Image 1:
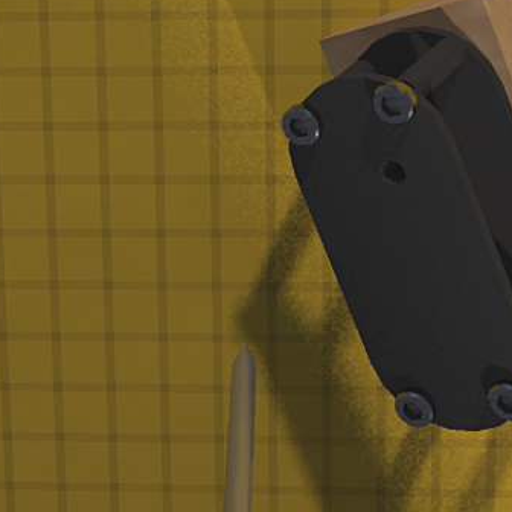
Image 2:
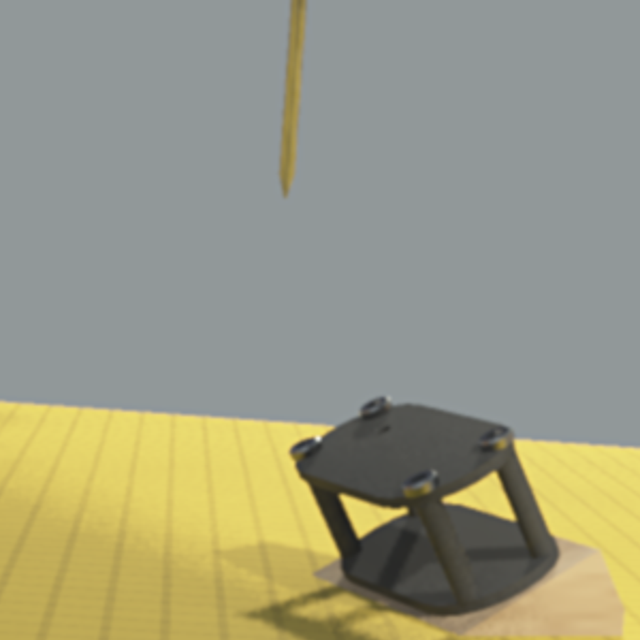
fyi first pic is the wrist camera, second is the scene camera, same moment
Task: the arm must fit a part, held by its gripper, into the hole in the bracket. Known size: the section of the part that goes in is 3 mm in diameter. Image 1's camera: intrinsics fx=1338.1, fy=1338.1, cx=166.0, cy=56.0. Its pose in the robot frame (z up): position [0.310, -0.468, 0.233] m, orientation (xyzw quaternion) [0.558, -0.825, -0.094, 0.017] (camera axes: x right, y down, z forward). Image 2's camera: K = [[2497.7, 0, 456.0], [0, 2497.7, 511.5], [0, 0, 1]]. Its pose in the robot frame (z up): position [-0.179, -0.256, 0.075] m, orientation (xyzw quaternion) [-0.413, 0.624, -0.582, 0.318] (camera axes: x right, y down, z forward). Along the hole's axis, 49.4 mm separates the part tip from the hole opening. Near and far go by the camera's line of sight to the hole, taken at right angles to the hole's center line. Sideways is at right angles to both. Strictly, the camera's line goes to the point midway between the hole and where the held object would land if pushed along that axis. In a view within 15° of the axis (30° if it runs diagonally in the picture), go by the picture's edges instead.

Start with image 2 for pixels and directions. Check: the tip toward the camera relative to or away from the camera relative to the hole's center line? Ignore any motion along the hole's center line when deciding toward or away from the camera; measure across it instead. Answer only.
toward
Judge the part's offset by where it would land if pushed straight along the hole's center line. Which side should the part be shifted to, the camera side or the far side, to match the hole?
The far side, 1.8 mm.
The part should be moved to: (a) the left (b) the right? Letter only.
a
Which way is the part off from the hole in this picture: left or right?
right
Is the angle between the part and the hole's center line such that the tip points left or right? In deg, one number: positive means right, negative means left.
-27
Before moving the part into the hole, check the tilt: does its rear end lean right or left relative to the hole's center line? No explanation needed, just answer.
right
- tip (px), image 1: (245, 344)
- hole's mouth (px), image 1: (393, 172)
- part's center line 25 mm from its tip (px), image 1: (238, 480)
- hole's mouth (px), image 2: (380, 431)
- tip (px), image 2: (285, 198)
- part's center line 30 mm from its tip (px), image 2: (296, 36)
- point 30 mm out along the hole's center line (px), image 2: (319, 292)
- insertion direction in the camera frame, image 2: [0.37, 0.87, 0.34]
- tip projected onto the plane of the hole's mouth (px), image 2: (386, 431)
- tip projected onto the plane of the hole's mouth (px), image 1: (400, 184)
